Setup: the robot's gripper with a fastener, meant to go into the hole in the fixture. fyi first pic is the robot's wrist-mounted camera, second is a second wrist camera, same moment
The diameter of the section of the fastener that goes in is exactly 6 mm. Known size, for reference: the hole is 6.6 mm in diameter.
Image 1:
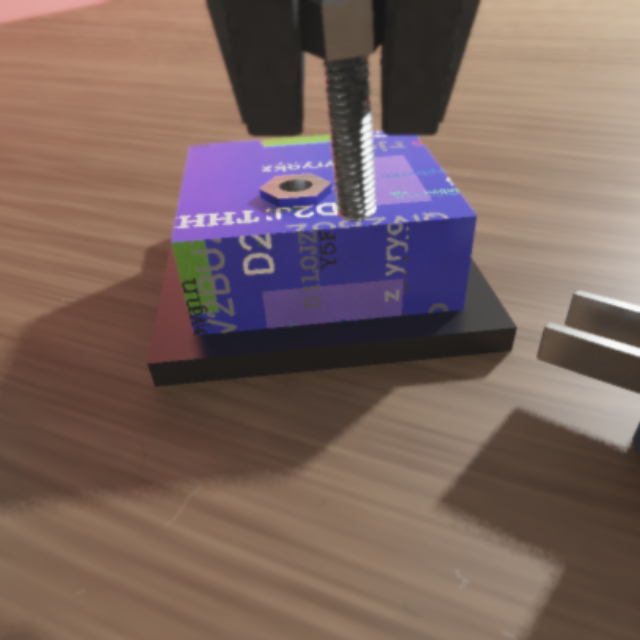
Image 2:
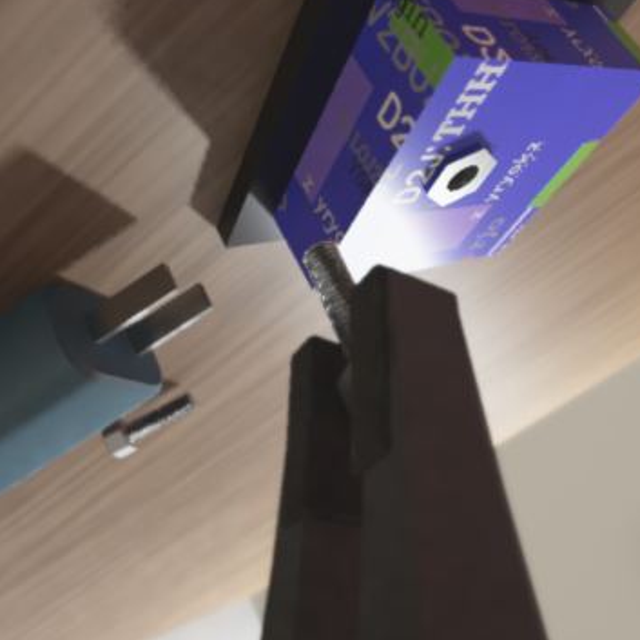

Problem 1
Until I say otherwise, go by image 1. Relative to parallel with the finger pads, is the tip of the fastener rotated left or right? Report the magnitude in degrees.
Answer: 5 degrees right
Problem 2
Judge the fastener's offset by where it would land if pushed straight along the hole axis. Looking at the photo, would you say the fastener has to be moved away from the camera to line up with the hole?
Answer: Yes
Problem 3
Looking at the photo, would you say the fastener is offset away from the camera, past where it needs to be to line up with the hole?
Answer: No
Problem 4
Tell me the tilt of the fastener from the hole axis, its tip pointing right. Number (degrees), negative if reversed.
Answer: +4
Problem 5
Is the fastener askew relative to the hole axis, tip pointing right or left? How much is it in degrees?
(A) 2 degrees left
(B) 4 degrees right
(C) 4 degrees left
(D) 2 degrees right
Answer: B
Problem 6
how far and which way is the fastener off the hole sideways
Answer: 10.1 mm right
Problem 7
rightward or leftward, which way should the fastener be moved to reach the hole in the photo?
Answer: leftward
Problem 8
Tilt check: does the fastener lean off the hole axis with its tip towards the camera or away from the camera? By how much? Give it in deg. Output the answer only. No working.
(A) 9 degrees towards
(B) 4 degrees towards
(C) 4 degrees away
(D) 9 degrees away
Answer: D
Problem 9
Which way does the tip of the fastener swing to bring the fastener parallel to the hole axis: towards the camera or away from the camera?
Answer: towards
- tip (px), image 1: (356,211)
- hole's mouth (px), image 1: (295,185)
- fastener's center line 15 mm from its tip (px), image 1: (348,100)
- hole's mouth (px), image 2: (462,178)
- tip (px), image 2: (321,252)
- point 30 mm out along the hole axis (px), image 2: (560,320)
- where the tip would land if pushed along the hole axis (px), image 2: (305,224)
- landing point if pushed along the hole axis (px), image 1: (356,247)
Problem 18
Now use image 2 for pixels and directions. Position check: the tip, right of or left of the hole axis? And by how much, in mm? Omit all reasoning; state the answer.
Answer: 25.5 mm left
